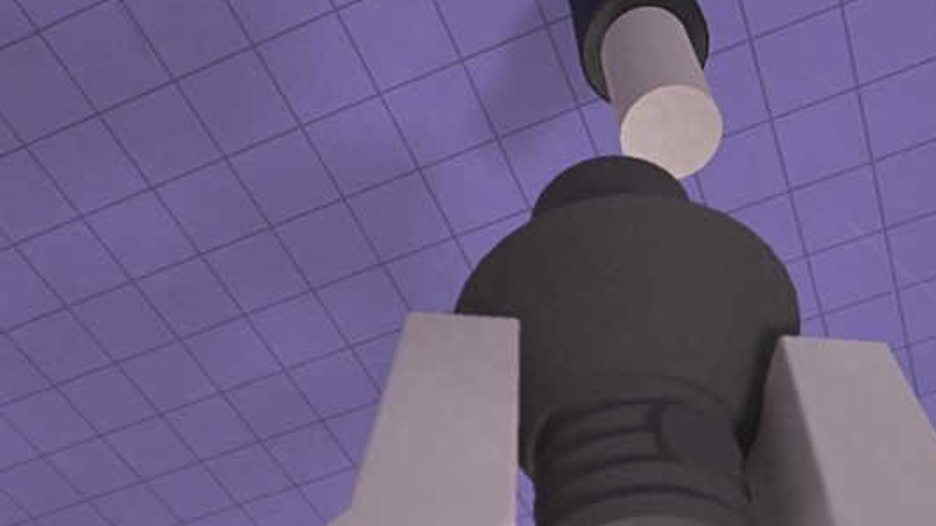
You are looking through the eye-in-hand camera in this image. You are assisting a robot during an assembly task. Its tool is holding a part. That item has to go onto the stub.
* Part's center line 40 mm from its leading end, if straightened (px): (660, 493)
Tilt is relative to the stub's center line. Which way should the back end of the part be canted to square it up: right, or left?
It should be canted right.
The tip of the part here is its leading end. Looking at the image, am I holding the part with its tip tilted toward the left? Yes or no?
No
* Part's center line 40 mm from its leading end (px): (640, 503)
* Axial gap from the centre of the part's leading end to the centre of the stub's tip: 29.8 mm
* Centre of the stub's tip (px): (671, 134)
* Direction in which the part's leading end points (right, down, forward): [0.00, -0.67, 0.74]
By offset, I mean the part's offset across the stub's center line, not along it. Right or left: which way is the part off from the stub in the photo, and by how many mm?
Left, 9.6 mm
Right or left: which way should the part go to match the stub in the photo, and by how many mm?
Right, 9.6 mm
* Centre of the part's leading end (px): (611, 228)
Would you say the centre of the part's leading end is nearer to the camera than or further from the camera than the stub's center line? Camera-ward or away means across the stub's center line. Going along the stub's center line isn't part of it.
Nearer
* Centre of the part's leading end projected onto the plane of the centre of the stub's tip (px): (589, 110)
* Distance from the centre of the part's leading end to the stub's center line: 11.6 mm
